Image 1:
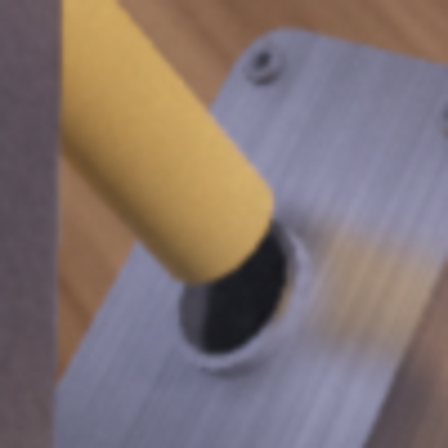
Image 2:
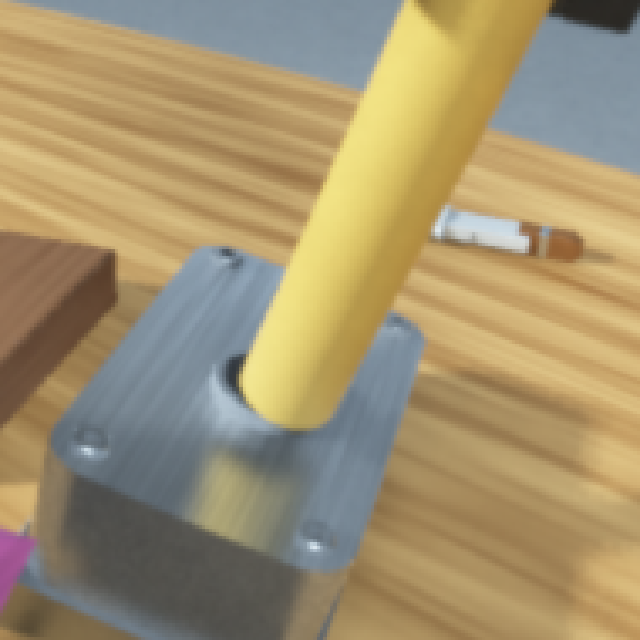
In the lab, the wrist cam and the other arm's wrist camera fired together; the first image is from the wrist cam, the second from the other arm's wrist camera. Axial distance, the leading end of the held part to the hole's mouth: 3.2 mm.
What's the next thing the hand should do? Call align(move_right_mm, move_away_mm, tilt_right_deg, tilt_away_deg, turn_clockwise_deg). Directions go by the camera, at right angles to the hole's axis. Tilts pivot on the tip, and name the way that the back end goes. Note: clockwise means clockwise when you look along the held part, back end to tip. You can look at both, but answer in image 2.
align(-2.8, 5.1, -4, 11, 0)
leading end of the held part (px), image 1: x=218, y=228
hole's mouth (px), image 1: x=232, y=289
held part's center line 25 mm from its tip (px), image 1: x=89, y=80
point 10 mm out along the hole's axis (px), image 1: x=178, y=252
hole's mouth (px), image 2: x=270, y=382
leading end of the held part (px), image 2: x=289, y=389
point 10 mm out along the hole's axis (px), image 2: x=291, y=324
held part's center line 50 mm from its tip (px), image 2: x=433, y=93
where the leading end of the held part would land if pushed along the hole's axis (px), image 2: x=282, y=408
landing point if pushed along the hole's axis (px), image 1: x=234, y=239

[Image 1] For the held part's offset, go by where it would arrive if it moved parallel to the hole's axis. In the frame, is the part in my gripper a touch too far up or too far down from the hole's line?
up

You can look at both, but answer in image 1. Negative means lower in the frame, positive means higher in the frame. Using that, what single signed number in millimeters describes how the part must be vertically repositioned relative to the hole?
-4 mm

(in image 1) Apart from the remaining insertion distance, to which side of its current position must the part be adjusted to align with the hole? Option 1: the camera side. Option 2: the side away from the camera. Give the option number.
1

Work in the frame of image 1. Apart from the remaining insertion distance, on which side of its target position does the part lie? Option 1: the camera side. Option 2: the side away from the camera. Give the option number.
2
